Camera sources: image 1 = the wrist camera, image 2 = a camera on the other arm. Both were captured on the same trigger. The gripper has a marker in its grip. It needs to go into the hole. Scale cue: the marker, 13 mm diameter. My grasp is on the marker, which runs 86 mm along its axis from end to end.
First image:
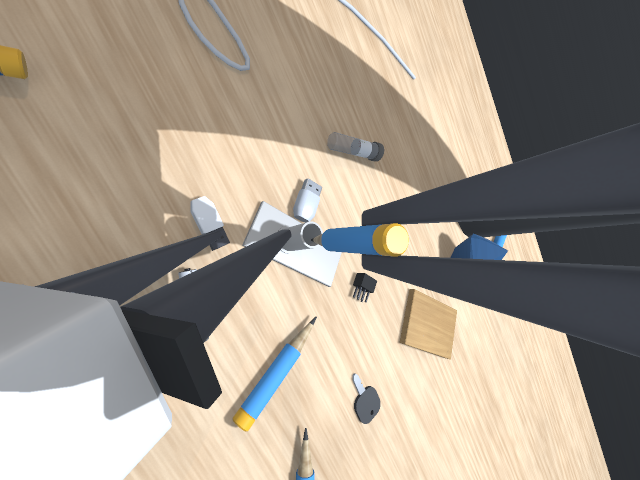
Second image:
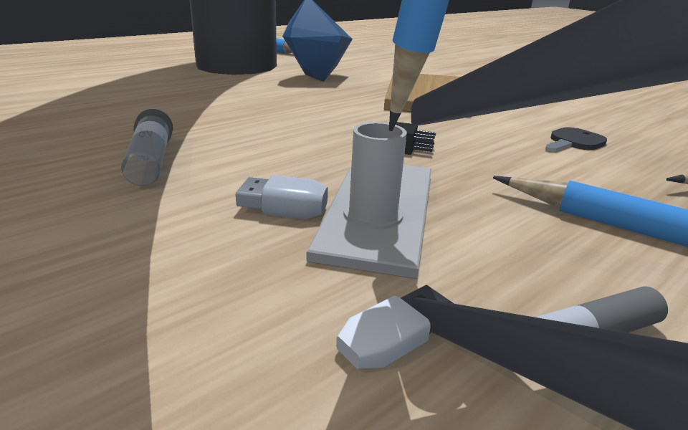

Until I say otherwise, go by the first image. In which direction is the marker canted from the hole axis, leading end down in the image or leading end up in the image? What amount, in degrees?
up, 4°

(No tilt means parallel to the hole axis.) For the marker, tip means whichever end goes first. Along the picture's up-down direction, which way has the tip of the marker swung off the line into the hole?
Upward

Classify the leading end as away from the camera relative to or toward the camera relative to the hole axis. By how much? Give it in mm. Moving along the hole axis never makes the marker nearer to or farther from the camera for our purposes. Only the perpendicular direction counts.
toward, 1.4 mm

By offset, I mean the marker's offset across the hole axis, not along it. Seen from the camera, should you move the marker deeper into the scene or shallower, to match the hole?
Deeper

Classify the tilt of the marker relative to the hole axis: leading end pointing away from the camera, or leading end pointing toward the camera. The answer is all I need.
away

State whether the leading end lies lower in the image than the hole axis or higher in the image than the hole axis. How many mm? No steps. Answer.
lower, 3.3 mm

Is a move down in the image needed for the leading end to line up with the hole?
no
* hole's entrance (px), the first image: [312, 234]
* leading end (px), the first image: [311, 239]
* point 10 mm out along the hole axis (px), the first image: [320, 233]
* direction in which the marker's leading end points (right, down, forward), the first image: [-0.41, 0.00, 0.91]
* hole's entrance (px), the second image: [380, 130]
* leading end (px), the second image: [390, 130]
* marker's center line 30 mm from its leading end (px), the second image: [414, 42]
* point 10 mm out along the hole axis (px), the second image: [382, 101]
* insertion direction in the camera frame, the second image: [-0.04, 0.88, 0.48]
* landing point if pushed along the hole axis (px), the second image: [390, 130]
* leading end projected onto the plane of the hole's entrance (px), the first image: [311, 240]
